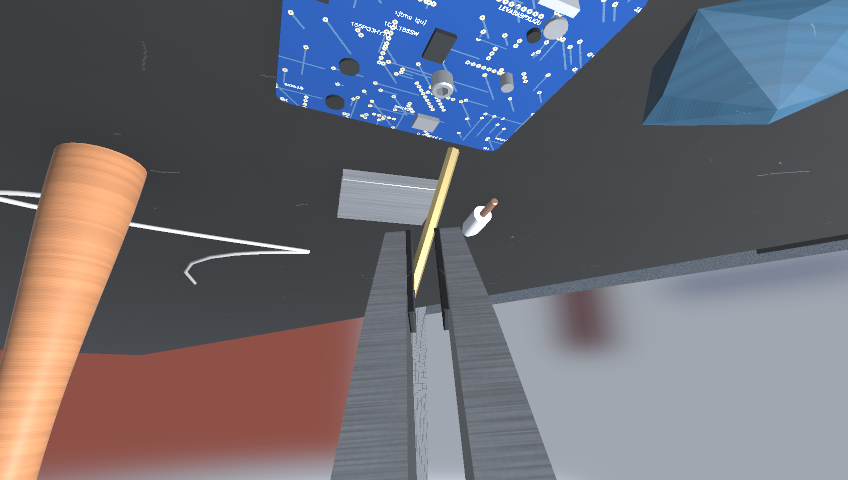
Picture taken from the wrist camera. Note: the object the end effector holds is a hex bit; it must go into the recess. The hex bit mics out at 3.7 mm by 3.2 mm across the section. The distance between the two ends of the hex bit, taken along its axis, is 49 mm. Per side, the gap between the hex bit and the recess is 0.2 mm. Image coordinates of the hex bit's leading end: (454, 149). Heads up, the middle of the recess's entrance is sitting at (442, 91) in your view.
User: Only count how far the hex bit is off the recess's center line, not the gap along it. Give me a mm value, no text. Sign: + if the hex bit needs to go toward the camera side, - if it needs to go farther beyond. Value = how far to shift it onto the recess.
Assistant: 1
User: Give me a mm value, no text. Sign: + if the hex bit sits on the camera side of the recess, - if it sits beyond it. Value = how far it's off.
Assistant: -1
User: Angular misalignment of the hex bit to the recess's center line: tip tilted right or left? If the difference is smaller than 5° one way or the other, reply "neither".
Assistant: right
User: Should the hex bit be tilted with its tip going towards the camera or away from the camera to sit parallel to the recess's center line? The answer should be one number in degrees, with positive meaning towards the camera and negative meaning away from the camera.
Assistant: -11
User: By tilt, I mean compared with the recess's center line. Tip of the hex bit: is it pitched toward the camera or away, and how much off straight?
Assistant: Toward, 11°
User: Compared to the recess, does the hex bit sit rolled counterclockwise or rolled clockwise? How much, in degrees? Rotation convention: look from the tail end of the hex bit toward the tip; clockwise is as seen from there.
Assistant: Can't tell exactly from this view: probably between 22° clockwise and 7° counterclockwise. I'd look again from closer, or from another side.
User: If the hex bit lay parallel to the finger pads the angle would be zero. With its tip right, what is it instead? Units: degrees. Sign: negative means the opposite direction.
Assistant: 21
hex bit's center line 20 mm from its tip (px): (434, 212)
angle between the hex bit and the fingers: 44°
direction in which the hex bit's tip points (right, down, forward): [0.29, -0.95, 0.13]
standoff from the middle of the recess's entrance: 21 mm
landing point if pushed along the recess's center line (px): (451, 92)
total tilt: 22°
